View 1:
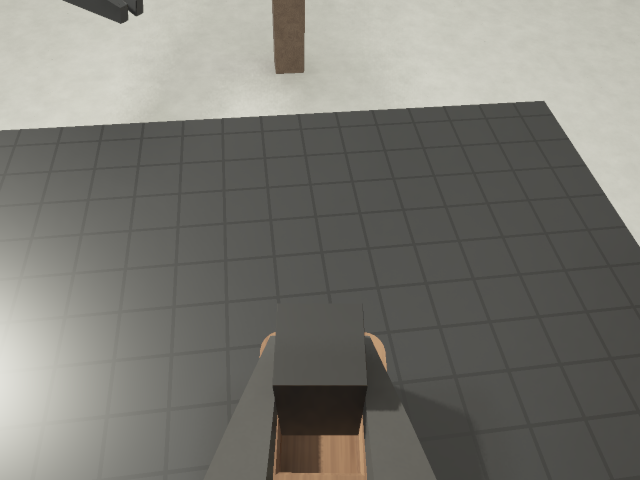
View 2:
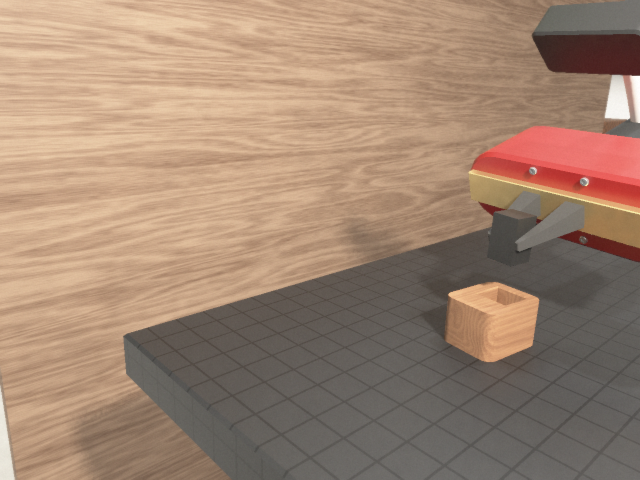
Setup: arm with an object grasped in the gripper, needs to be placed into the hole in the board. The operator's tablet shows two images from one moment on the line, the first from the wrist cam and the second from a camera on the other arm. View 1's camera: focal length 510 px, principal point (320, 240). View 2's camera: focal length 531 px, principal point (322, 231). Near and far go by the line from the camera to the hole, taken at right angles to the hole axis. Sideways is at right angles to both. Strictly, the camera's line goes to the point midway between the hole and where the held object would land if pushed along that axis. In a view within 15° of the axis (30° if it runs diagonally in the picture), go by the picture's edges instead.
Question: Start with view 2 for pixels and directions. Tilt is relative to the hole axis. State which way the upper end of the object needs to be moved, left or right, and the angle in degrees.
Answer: Left, 2 degrees

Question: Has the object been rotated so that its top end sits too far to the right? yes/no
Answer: yes

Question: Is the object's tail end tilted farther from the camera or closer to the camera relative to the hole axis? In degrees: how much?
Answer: 1° closer

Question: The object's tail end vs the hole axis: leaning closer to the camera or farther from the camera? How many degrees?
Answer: 1° closer

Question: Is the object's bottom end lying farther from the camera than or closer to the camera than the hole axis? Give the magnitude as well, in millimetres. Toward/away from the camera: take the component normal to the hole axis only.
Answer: 0.4 mm closer

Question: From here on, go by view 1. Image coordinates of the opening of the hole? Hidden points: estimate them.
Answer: (320, 430)

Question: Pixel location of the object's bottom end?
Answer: (320, 398)

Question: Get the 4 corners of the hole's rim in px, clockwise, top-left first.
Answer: (282, 391), (357, 392), (361, 472), (278, 471)

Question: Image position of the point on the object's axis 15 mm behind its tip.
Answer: (320, 371)

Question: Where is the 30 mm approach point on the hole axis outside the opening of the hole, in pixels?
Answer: (324, 385)

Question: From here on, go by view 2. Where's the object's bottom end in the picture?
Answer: (507, 259)

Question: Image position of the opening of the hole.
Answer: (501, 295)

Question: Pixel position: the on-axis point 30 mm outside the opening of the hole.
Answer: (507, 248)

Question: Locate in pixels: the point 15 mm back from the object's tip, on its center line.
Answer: (511, 235)

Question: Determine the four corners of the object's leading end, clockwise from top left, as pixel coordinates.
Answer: (486, 257), (504, 253), (528, 261), (510, 266)

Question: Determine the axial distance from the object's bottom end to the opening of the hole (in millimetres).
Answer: 23.1

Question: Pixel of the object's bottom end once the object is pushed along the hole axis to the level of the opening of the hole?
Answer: (503, 295)

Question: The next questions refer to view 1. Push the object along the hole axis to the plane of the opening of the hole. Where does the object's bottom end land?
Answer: (316, 430)

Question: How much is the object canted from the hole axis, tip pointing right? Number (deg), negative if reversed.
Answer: 2
